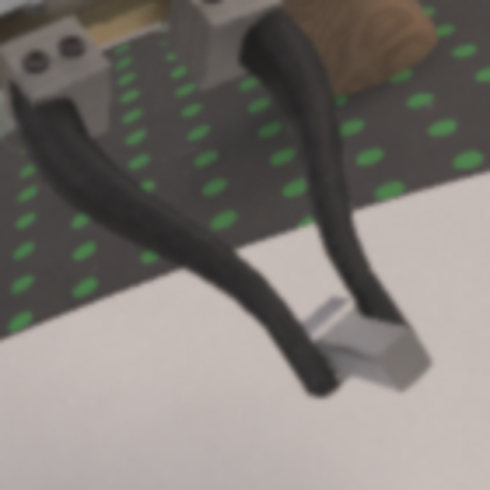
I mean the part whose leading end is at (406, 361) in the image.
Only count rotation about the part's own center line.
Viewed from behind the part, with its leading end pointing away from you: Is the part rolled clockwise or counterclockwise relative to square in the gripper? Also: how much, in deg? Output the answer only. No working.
Clockwise, 15 degrees
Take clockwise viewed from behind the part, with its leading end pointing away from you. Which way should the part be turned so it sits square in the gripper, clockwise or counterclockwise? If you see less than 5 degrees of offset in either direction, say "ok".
Counterclockwise
